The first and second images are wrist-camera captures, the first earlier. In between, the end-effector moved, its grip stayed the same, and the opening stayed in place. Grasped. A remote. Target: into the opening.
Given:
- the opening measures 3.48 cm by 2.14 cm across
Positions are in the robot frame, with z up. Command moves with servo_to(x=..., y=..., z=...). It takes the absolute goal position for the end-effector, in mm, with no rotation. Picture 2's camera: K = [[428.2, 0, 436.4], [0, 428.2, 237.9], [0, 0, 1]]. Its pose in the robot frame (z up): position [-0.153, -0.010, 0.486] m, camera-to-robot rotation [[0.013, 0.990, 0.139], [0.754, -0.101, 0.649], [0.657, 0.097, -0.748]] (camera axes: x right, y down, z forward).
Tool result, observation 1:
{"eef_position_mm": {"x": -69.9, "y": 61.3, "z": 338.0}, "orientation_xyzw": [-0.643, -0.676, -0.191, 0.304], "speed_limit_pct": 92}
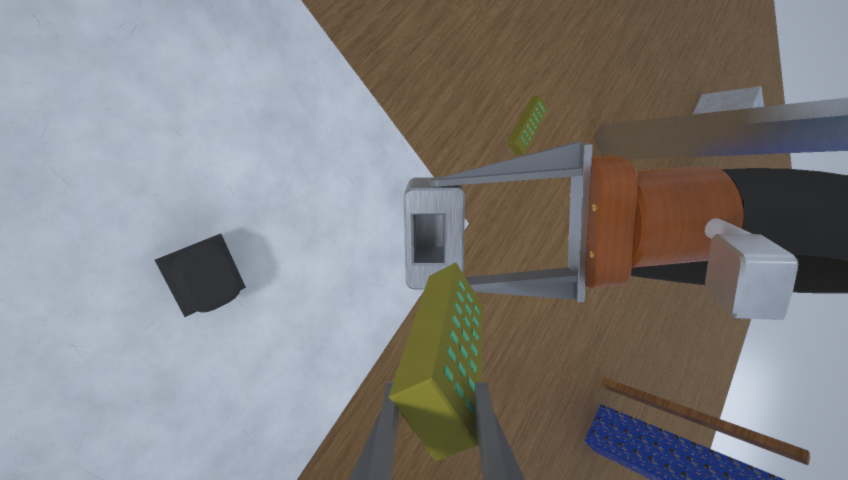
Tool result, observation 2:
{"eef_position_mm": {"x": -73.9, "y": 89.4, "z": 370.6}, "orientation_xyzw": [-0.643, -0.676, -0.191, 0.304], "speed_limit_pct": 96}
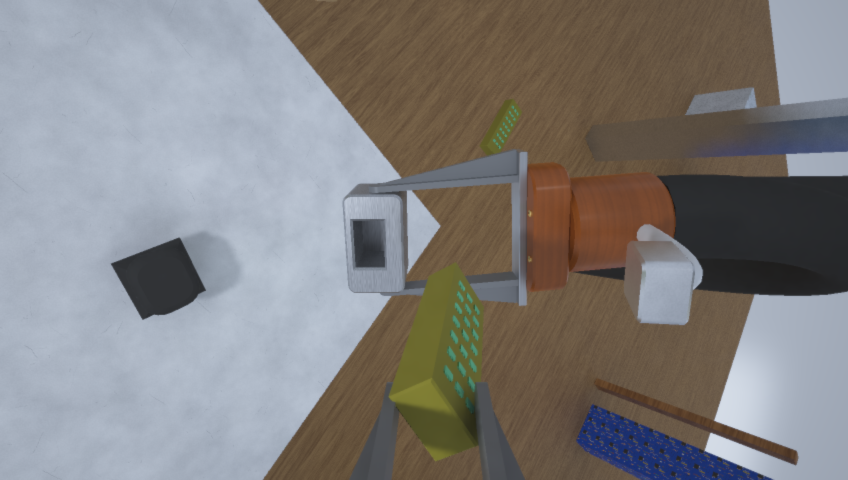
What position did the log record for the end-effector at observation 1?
{"x": -69.9, "y": 61.3, "z": 338.0}
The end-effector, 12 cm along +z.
servo_to(x=-73.9, y=89.4, z=490.6)
